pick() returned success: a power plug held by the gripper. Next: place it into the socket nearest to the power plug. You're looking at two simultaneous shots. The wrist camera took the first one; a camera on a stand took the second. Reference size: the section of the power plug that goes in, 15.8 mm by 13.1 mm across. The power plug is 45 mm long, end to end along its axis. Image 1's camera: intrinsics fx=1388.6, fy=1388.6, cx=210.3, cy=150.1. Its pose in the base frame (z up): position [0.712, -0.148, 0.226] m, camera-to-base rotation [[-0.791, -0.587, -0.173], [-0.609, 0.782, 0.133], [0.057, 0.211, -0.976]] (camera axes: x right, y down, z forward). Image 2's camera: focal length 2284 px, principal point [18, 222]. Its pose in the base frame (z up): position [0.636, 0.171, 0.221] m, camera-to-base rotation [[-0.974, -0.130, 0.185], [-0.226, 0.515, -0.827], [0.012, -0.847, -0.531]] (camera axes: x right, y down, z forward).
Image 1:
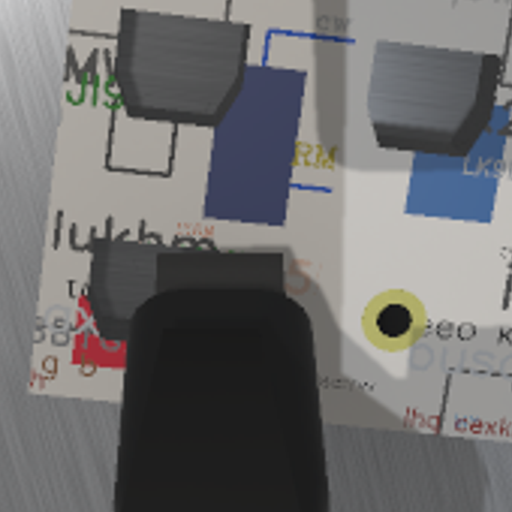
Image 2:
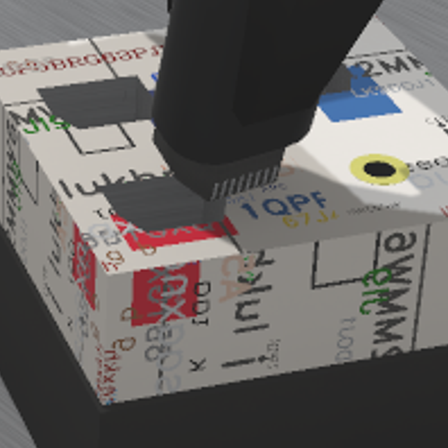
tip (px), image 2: [220, 160]
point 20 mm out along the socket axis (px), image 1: [153, 347]
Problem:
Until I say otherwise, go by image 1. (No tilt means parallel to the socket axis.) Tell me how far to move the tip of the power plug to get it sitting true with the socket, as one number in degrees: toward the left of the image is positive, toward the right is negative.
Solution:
5°
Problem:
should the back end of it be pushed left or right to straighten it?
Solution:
right
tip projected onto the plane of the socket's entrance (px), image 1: [217, 284]
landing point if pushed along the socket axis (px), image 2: [219, 185]
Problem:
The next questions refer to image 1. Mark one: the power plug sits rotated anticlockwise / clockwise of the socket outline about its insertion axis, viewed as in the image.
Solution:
anticlockwise
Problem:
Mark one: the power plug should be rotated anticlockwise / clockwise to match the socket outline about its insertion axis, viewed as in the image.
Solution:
clockwise
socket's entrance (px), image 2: [168, 201]
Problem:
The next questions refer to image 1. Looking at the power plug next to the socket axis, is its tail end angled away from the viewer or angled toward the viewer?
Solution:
away
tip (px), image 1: [219, 294]
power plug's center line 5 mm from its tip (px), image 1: [219, 317]
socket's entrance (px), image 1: [150, 294]
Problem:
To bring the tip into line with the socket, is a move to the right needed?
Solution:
no
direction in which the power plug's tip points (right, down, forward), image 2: [-0.09, 0.63, 0.77]
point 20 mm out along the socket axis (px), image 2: [175, 78]
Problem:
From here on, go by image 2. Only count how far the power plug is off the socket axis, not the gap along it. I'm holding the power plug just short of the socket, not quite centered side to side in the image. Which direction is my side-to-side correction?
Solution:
Leftward.
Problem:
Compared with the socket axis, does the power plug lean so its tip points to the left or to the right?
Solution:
left
